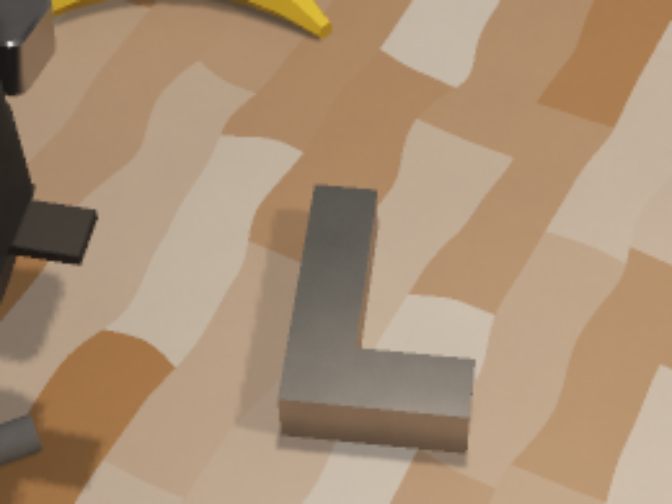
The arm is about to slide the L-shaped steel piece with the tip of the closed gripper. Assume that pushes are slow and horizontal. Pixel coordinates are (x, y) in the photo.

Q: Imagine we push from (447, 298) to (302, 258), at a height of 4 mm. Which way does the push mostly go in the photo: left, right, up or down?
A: left

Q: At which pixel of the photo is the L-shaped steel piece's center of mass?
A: (355, 337)

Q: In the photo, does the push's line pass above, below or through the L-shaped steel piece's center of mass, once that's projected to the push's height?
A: Above it

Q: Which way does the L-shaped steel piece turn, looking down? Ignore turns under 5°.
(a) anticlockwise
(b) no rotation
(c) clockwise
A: a
